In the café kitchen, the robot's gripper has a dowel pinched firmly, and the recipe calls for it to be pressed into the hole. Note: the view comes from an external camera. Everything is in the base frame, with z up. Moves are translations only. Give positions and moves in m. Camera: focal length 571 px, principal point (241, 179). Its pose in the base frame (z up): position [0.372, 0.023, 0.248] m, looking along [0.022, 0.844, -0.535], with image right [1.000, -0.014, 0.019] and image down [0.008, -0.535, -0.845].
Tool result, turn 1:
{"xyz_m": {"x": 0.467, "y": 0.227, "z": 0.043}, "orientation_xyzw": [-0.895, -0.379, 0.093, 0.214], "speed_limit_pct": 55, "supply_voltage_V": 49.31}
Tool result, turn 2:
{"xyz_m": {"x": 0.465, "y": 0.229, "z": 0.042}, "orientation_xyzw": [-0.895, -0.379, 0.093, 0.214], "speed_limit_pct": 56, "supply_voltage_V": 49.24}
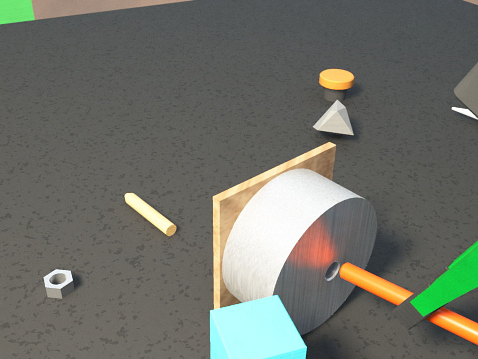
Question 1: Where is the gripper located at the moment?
{"x": 0.465, "y": 0.229, "z": 0.042}
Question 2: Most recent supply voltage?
49.24 V
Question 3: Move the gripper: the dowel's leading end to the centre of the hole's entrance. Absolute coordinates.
{"x": 0.460, "y": 0.230, "z": 0.040}
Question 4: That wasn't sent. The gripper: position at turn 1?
{"x": 0.467, "y": 0.227, "z": 0.043}
